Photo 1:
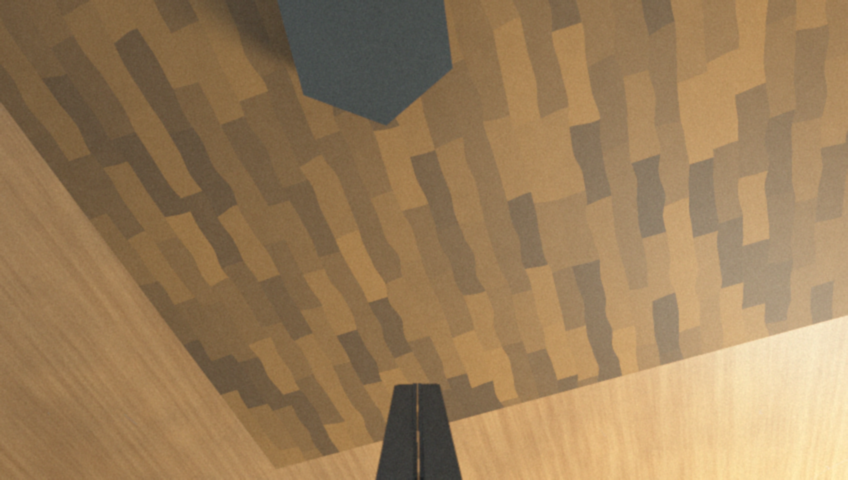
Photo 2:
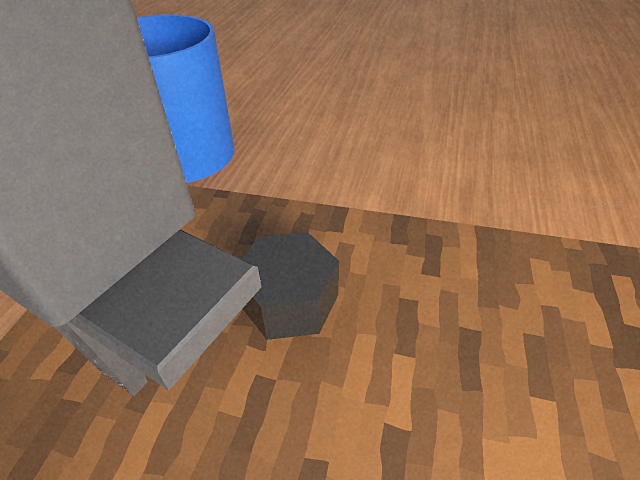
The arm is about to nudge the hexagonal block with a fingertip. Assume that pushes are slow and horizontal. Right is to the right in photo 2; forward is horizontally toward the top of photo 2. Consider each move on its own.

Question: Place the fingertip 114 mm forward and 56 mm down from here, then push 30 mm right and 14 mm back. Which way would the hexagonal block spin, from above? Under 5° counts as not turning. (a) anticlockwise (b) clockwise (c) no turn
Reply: c

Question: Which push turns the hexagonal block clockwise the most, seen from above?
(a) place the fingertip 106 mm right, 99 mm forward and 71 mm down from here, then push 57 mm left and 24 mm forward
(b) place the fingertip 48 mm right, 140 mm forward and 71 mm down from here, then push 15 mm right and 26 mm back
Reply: (b)

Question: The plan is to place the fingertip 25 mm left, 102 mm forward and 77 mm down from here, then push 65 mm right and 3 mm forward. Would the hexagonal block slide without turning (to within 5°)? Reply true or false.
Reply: false

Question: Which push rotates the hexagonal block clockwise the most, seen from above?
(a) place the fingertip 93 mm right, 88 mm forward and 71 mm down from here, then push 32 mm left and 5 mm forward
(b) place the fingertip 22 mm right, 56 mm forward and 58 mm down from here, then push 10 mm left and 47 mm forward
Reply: (b)

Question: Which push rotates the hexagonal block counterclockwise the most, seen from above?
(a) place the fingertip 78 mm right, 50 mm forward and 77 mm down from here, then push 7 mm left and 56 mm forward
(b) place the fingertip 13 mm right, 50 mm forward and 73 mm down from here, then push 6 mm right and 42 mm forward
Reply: (a)
